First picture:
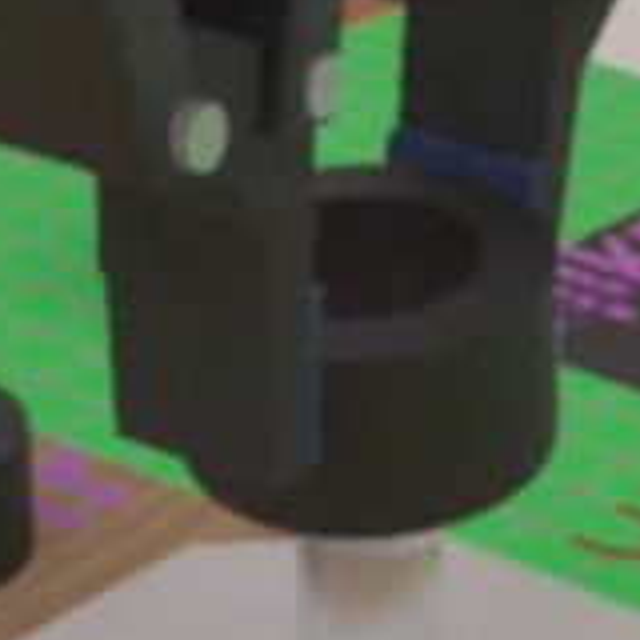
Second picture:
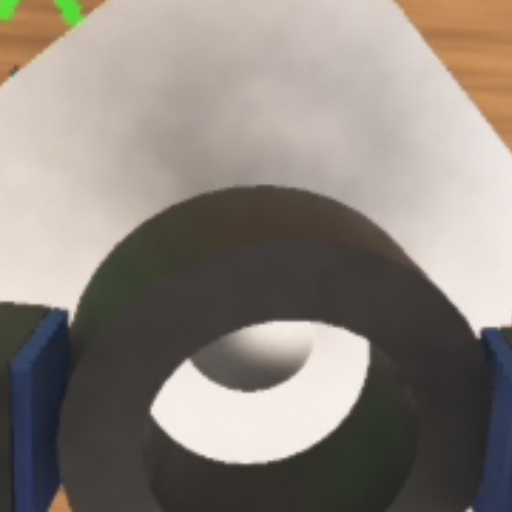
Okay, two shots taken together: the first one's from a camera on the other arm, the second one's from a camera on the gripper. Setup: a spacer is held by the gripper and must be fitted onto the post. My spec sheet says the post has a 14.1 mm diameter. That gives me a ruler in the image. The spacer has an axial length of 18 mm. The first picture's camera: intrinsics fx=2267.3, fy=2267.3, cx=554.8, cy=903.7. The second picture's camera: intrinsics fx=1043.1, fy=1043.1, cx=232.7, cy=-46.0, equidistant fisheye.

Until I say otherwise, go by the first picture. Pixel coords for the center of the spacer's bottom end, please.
[370, 432]

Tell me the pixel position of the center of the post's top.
[371, 520]

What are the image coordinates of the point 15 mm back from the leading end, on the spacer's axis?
[358, 285]

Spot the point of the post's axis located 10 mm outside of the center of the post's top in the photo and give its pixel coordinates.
[376, 423]

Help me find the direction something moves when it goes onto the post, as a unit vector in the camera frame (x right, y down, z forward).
[-0.10, 0.80, 0.60]

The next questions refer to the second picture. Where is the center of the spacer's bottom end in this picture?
[254, 362]

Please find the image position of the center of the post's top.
[248, 330]

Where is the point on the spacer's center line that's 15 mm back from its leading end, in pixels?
[278, 432]

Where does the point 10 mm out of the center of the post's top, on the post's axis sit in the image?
[243, 363]

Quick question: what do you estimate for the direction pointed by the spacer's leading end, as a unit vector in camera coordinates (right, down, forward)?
[-0.11, -0.01, 0.99]

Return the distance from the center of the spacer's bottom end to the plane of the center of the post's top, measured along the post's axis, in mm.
9 mm

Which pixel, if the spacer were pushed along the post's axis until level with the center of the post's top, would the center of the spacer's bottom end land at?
[257, 331]

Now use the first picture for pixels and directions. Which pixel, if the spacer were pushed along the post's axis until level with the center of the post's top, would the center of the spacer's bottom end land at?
[365, 523]

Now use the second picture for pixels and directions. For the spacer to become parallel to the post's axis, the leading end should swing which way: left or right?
right

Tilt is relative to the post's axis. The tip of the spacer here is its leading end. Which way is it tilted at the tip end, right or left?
left

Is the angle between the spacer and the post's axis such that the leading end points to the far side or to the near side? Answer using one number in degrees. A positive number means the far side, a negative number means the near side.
-2

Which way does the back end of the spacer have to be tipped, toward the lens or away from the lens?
Toward the lens

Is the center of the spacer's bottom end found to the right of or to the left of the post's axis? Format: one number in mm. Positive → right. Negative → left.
1
